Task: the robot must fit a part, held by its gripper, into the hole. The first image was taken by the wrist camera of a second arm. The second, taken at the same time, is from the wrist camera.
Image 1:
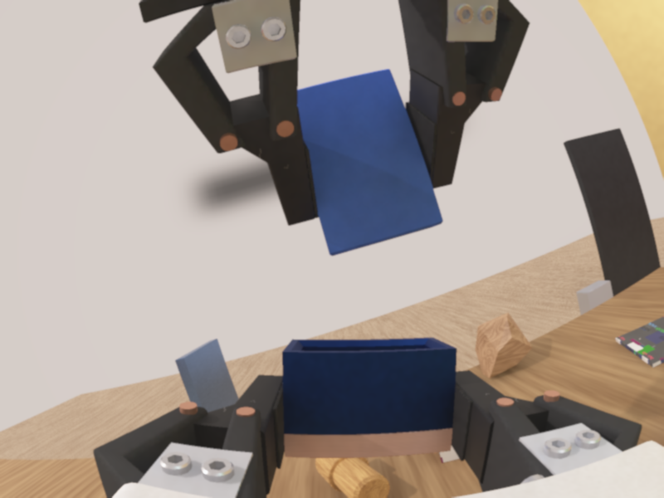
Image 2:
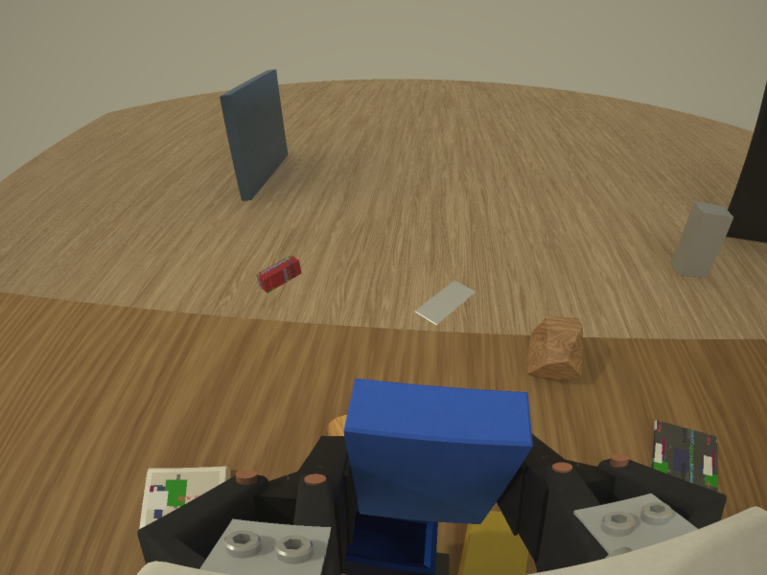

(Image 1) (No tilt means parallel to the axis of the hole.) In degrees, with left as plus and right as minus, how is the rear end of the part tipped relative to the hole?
+15°
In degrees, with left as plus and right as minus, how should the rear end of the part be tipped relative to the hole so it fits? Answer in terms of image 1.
-15°
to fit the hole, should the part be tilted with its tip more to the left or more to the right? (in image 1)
left
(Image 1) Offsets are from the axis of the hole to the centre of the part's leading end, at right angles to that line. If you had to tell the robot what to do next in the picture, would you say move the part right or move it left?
I'd say move it left.
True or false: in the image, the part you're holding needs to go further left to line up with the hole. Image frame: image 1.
True
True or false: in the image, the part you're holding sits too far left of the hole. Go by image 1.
False
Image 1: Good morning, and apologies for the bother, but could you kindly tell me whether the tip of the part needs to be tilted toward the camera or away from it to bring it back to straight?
Toward
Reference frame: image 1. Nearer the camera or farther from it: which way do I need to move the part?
Nearer the camera.
